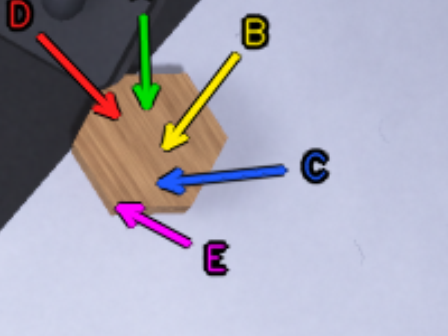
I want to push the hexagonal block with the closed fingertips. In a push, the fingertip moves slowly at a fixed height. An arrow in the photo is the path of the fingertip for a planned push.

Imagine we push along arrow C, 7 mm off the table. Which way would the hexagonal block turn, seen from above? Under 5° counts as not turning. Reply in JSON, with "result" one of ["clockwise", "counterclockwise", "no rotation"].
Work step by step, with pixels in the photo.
The push goes from (282, 170) to (162, 183).
In the photo, it goes mostly left.
The center of mass is at (148, 145).
The push's line passes below the center of mass.
Pushing left, below the center of mass, turns it clockwise.
Answer: {"result": "clockwise"}
